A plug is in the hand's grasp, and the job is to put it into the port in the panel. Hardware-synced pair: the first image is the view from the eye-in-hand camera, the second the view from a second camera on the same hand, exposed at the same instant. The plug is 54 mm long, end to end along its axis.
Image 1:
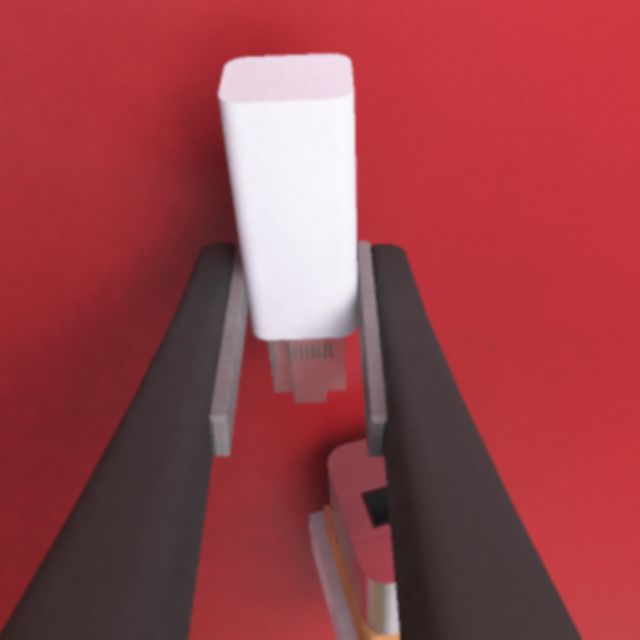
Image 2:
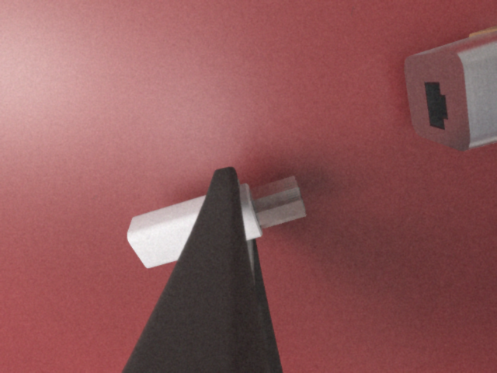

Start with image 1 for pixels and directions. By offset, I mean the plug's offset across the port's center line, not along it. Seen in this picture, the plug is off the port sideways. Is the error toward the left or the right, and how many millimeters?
Toward the left, 15.2 mm
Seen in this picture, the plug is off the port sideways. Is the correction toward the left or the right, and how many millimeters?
Toward the right, 15.2 mm
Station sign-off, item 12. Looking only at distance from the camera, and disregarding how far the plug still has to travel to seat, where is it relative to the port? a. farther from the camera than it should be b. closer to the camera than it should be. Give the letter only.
b
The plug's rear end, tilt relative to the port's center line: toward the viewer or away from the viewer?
toward
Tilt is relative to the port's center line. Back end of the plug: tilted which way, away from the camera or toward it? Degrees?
Toward the camera, 2°
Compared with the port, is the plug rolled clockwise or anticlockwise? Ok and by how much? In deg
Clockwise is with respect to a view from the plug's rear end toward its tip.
15° clockwise
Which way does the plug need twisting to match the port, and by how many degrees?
Counterclockwise, 15°
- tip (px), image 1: [310, 376]
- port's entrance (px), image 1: [397, 501]
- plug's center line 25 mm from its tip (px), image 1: [301, 262]
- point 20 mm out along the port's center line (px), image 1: [398, 440]
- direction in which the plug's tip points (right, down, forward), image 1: [0.03, 0.79, 0.61]
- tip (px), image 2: [300, 195]
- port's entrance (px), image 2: [434, 105]
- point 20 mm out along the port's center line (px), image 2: [364, 126]
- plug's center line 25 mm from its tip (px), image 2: [225, 217]
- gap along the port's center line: 43.1 mm
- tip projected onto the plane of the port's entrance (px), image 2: [440, 157]
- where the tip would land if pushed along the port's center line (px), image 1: [323, 522]
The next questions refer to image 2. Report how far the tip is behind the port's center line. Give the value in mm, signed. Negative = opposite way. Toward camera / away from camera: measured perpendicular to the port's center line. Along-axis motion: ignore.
4.8
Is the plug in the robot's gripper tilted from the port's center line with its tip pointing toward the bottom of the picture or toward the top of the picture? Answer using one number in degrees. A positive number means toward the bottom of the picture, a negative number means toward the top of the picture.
-1
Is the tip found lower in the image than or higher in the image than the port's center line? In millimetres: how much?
15.0 mm lower
